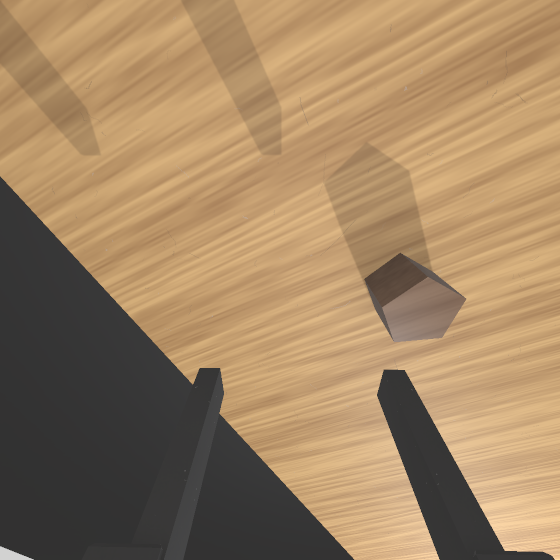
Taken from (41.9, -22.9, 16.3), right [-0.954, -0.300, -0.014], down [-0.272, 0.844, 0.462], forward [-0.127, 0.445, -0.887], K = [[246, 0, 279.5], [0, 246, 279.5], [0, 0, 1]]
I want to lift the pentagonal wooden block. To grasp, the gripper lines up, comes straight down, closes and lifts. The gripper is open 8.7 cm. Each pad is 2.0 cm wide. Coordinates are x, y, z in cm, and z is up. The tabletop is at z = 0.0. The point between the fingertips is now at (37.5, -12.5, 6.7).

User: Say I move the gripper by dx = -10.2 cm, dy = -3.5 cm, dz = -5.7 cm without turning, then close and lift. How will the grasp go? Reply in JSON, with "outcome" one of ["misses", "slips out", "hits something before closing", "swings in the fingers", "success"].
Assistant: {"outcome": "hits something before closing"}

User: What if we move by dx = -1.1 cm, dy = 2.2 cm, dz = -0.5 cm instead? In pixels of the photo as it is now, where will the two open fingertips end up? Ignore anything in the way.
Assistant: (234, 400) and (375, 402)
